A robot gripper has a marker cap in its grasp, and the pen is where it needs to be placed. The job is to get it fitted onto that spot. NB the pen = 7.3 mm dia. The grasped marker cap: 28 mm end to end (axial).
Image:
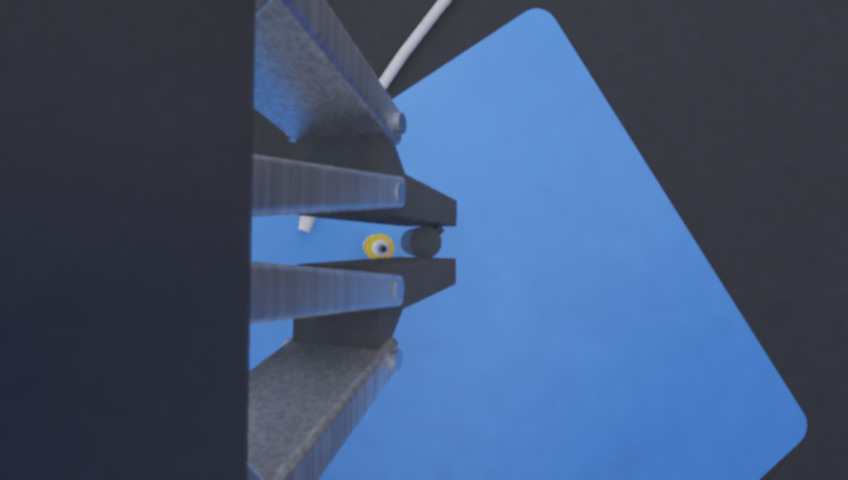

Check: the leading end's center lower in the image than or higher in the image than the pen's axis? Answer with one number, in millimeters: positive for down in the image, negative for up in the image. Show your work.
Leading end at [413, 242], pen at [384, 249]
Gap along the axis ≈ 2.4 mm
Pushed straight on, it lands at [413, 242]
Its miss has a component of 7.1 px up in the image
Scale that way ≈ 2.54 px/mm
Offset = 7.1 / 2.54 = 2.8 mm
So: -2.8
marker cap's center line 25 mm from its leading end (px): [424, 242]
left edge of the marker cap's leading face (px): [400, 242]
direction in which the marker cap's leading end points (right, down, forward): [-0.16, 0.00, 0.99]
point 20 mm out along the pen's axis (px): [388, 250]
